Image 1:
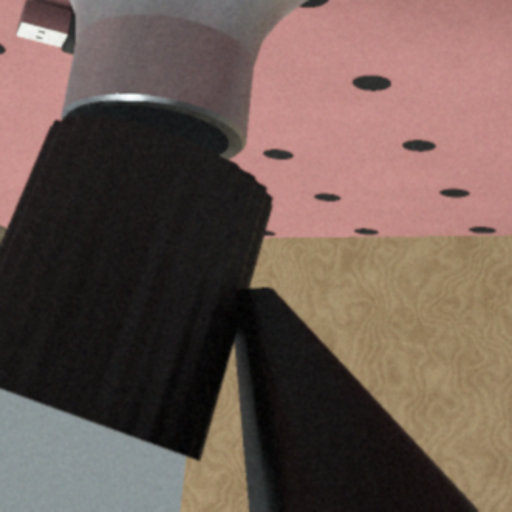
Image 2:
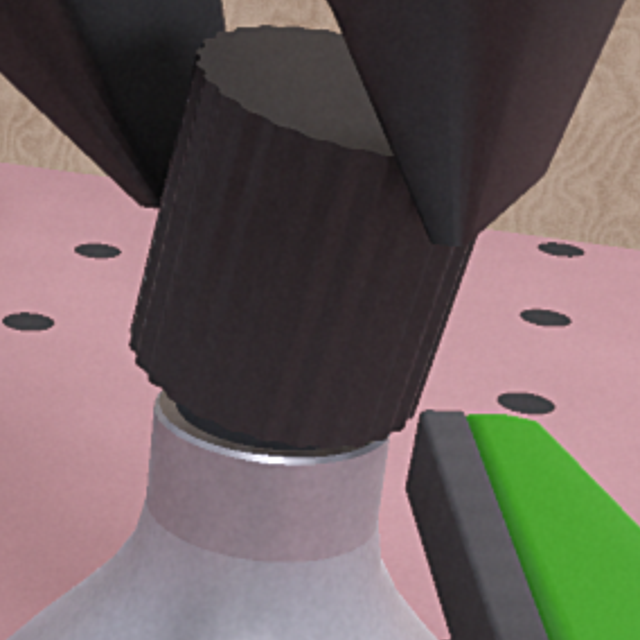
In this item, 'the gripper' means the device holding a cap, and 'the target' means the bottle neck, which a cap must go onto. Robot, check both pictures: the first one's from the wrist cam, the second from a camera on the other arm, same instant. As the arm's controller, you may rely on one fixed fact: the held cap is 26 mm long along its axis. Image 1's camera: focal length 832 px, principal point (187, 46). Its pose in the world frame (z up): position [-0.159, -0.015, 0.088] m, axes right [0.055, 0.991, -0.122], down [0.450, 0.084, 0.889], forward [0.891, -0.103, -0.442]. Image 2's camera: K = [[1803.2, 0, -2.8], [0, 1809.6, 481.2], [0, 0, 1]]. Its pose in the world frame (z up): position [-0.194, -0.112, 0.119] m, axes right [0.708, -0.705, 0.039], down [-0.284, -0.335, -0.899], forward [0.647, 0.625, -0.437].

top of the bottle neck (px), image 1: (153, 136)
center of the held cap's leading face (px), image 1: (159, 169)
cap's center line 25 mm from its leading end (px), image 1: (77, 404)
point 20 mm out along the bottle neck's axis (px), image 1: (125, 322)
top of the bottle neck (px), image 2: (272, 409)
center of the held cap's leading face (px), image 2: (272, 365)
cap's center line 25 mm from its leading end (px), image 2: (351, 100)
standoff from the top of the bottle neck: 3.5 mm
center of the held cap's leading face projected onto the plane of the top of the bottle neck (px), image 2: (268, 402)
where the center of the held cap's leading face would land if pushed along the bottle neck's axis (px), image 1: (164, 140)
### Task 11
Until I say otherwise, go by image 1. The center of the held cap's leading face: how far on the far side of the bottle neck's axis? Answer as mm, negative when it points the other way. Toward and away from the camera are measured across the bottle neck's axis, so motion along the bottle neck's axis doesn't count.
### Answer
+0.8
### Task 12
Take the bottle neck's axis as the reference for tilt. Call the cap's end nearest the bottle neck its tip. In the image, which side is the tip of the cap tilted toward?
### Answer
Right
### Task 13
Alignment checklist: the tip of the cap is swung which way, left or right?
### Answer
right
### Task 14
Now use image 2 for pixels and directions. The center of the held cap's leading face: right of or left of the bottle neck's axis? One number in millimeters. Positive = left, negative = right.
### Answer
+0.4
